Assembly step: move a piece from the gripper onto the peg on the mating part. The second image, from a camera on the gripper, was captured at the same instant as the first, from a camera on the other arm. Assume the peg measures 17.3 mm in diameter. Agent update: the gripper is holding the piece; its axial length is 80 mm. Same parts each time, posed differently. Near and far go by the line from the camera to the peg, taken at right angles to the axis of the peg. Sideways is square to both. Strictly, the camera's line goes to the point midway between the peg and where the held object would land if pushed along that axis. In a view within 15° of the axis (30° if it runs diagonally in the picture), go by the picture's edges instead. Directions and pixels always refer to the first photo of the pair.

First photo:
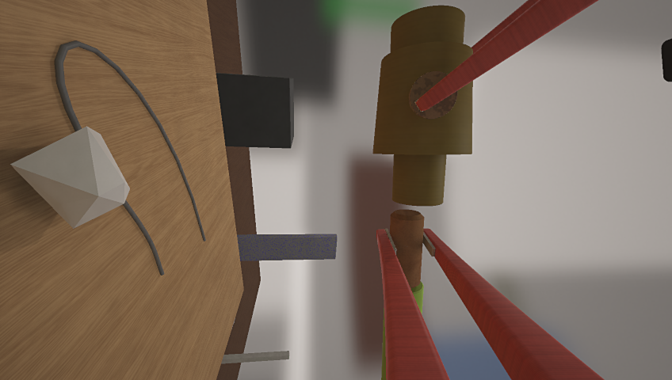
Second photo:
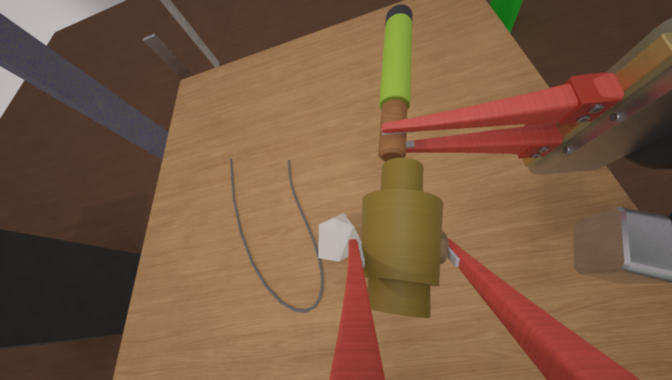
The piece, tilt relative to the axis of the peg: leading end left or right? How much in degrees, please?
0°
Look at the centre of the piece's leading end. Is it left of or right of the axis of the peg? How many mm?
right, 4.4 mm
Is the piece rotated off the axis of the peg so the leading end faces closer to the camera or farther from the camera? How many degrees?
0°
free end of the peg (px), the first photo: (407, 212)

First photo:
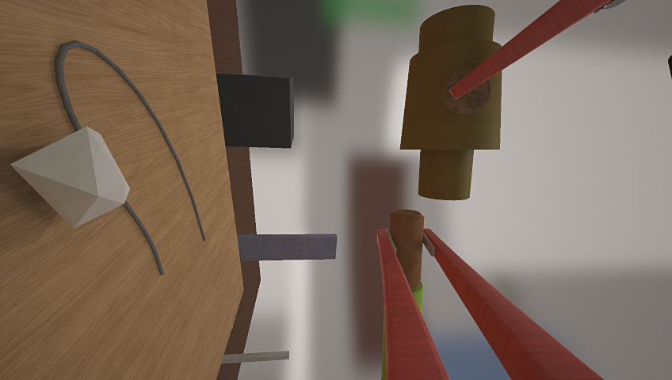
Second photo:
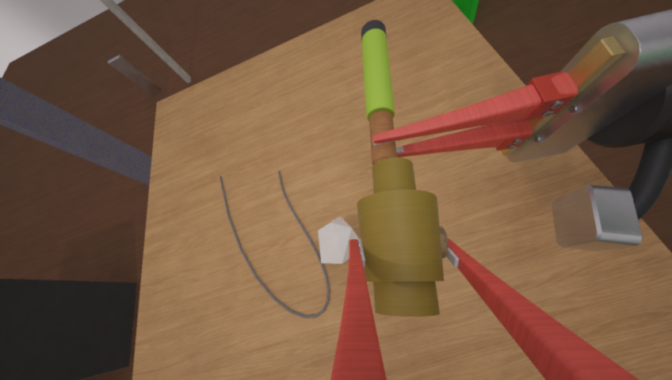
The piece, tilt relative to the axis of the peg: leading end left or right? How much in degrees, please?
0°
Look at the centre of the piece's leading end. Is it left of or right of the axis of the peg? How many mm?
right, 16.8 mm
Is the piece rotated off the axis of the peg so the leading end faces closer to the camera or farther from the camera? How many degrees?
0°
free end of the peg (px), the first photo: (407, 212)

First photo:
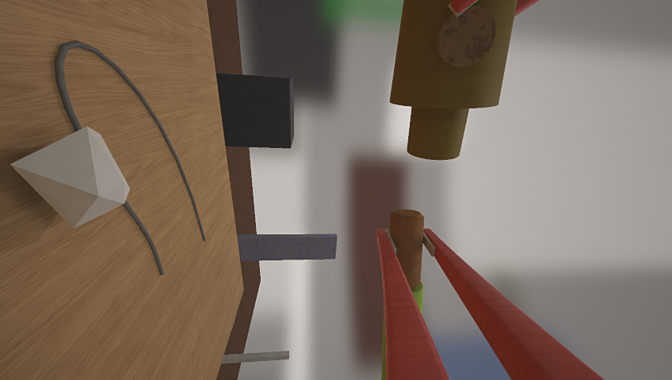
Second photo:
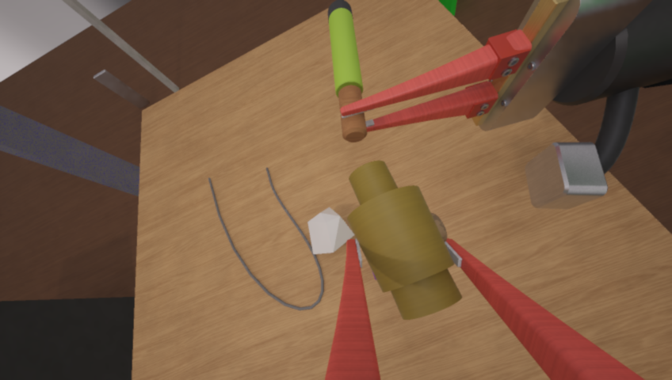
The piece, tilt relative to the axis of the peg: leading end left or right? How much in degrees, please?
left, 4°
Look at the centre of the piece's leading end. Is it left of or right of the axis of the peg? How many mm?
right, 10.4 mm
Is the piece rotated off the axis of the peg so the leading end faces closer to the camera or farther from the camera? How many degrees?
farther, 16°
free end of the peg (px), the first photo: (407, 212)
